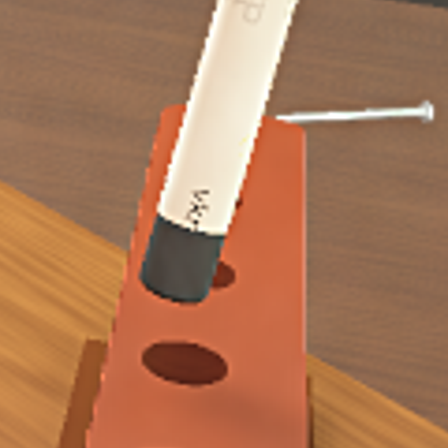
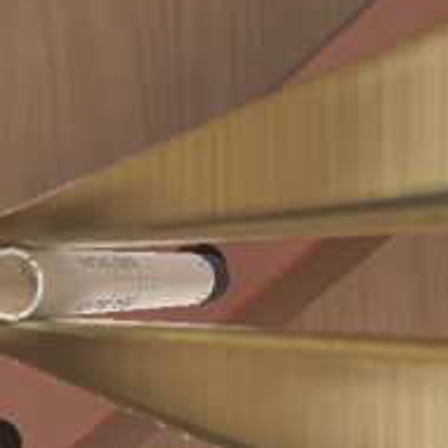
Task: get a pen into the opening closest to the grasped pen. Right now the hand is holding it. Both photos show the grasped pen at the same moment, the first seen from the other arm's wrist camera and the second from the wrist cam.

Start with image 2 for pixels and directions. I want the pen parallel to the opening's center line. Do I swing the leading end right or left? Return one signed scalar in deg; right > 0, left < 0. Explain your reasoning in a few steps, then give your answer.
Leading end at (206, 278)
50 mm back along its center line: (116, 281)
If it were straight, that would be at (180, 278)
The difference has a component of 64.9 px left
At about 5.86 px/mm, that's 64.9 / 5.86 = 11.1 mm
Its rear end leans asin(11.1 / 50) = 13° that way, so its leading end points right
Answer: -13
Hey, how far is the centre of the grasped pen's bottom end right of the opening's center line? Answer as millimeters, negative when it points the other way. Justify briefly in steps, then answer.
Leading end at (206, 278), opening at (197, 270)
Gap along the axis ≈ 11.3 mm
Pushed straight in, it lands at (211, 278)
Its miss has a component of 13.6 px right
Scale that way ≈ 4.66 px/mm
Offset = 13.6 / 4.66 = 2.9 mm
Answer: 2.9
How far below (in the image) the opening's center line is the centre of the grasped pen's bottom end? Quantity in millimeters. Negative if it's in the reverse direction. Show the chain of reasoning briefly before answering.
Leading end at (206, 278), opening at (197, 270)
Gap along the axis ≈ 11.3 mm
Pushed straight in, it lands at (211, 278)
Its miss has a component of 8.6 px down in the image
Scale that way ≈ 4.52 px/mm
Offset = 8.6 / 4.52 = 1.9 mm
Answer: 1.9
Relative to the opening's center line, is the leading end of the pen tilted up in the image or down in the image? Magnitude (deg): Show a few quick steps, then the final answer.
Leading end at (206, 278)
50 mm back along its center line: (116, 281)
If it were straight, that would be at (180, 278)
The difference has a component of 2.5 px down in the image
At about 5.77 px/mm, that's 2.5 / 5.77 = 0.4 mm
Its rear end leans asin(0.4 / 50) = 0° that way
Answer: 0 deg
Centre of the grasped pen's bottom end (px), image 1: (171, 292)
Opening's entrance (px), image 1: (184, 362)
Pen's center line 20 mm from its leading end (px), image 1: (209, 161)
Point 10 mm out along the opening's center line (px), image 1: (193, 301)
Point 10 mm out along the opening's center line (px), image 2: (192, 269)
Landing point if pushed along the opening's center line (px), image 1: (161, 362)
